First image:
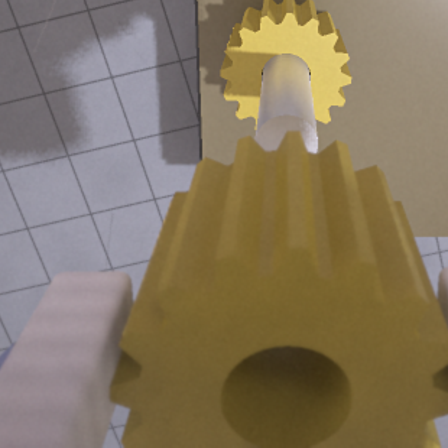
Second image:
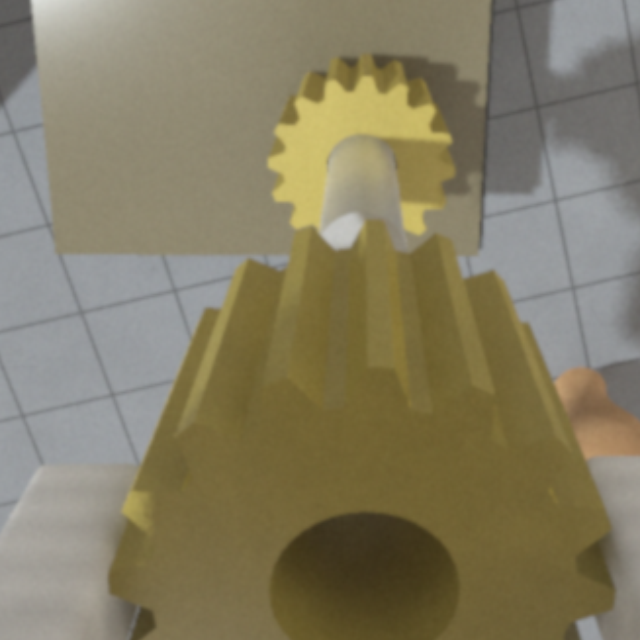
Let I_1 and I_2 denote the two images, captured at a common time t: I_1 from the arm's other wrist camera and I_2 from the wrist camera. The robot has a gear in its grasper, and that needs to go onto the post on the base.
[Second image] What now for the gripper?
It's lined up and straight, so guide it straight on.
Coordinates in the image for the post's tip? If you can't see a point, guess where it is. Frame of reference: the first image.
(286, 144)
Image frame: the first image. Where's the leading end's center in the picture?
(286, 242)
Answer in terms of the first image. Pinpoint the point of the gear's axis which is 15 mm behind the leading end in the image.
(286, 342)
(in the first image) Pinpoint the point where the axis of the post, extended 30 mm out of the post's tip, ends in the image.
(287, 265)
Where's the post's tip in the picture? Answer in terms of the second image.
(362, 254)
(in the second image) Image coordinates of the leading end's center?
(363, 382)
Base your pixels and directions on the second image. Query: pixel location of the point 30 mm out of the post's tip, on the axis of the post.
(362, 412)
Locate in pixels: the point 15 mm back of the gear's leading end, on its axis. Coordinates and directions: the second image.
(364, 515)
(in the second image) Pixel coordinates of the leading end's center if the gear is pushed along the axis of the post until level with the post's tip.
(363, 254)
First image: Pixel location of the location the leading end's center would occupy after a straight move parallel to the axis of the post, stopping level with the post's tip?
(285, 144)
